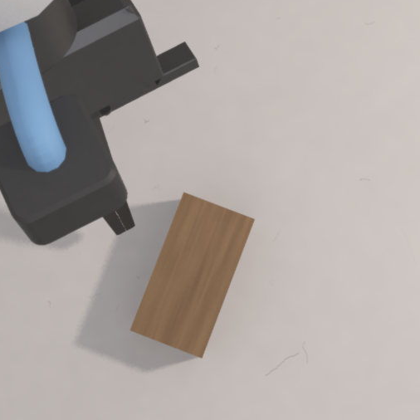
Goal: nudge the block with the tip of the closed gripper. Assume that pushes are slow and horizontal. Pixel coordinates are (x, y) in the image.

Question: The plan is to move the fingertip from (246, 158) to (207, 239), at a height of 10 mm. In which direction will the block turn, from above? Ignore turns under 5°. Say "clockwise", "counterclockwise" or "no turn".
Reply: no turn
